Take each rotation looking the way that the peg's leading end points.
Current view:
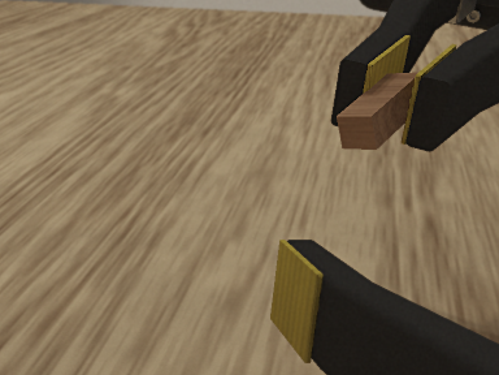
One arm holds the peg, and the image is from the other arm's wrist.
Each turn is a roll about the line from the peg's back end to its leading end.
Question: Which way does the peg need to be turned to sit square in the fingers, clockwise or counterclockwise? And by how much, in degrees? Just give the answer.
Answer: 17° counterclockwise

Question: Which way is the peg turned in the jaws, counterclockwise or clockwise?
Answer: clockwise
